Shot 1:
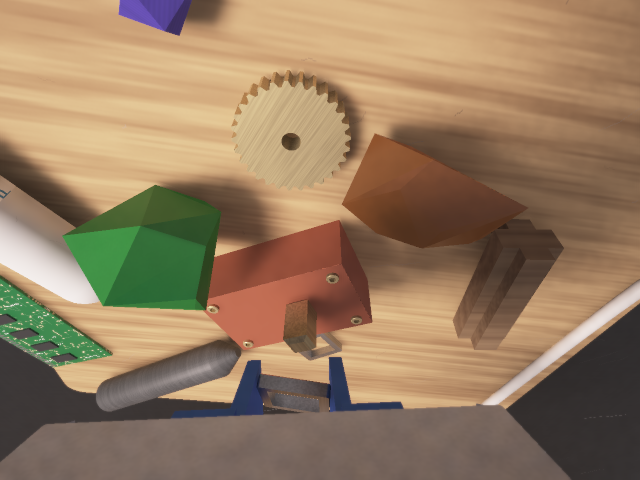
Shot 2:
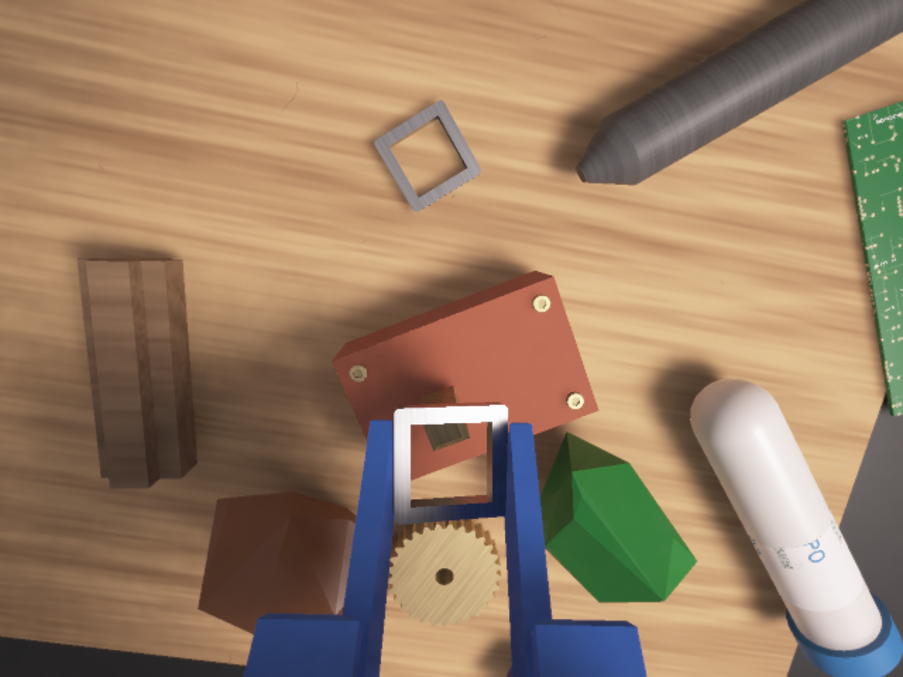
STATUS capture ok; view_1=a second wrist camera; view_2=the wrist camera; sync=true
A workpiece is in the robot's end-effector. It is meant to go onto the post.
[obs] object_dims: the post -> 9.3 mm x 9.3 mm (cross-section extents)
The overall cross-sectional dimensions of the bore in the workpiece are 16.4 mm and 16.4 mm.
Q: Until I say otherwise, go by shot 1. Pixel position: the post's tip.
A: (299, 347)

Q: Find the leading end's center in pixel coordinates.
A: (296, 389)

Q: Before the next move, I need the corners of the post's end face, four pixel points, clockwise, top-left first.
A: (288, 345), (303, 341), (310, 349), (295, 353)

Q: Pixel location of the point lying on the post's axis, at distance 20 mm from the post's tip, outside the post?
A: (296, 402)

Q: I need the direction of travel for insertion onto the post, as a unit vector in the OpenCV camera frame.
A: [0.01, -0.69, 0.73]

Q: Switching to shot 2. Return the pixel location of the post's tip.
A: (445, 430)

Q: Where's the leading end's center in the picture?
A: (448, 458)

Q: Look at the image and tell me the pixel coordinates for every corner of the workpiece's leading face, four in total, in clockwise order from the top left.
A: (392, 404), (502, 401), (501, 508), (392, 516)

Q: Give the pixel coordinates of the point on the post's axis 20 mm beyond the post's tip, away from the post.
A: (448, 467)

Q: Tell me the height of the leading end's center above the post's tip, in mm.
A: 16

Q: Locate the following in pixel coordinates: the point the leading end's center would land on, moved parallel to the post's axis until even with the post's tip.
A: (445, 430)

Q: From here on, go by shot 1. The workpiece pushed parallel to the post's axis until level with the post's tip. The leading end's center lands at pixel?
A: (299, 347)

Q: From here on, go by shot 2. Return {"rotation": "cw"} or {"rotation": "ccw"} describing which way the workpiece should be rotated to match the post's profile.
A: {"rotation": "ccw"}

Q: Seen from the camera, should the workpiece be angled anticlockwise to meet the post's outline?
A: Yes

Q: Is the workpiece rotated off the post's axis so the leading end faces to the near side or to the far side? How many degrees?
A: 7° to the far side

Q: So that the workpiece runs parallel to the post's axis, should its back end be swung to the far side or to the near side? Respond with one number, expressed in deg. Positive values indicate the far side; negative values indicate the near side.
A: 7

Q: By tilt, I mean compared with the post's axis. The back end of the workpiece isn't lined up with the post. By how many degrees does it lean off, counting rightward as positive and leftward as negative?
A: +9°
